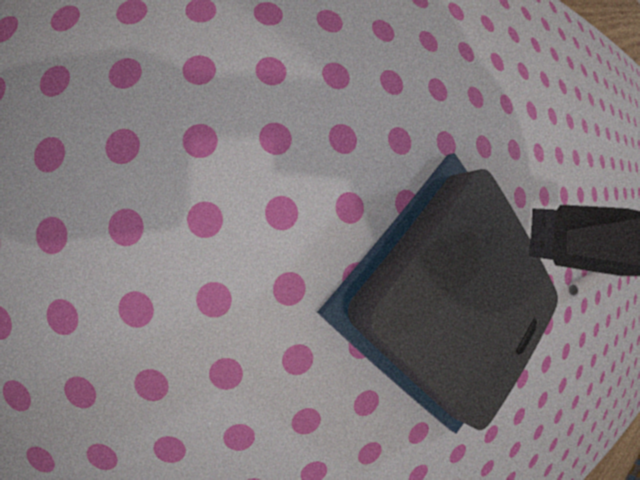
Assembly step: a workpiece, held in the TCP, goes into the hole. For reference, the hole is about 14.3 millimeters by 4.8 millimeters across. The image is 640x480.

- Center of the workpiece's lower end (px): (533, 232)
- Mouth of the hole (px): (527, 337)
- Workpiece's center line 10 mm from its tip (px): (563, 235)
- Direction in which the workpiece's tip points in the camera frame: [-0.50, -0.09, 0.86]
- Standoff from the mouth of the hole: 8 mm
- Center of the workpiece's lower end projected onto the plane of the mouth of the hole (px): (511, 233)
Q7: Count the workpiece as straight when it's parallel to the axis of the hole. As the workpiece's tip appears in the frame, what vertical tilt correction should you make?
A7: Tip tilted down
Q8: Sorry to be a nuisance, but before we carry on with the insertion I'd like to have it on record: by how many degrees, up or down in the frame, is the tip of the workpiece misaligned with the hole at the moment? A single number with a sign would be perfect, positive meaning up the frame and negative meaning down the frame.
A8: +5°
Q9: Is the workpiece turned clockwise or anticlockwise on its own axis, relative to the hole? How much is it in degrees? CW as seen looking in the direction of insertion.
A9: Anticlockwise, 44°
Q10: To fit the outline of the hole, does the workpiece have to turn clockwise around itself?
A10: Yes
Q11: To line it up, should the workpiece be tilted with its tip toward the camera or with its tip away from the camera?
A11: Tilt it 7° with its tip away from the camera.
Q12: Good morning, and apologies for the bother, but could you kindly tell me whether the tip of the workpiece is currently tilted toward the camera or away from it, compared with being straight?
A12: Toward
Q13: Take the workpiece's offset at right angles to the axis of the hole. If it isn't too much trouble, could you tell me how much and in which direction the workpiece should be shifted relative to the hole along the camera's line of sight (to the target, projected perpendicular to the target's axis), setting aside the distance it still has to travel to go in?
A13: 17 mm away from the camera
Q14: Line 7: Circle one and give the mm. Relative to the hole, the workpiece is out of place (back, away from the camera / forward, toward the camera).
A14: Forward, toward the camera, 17 mm
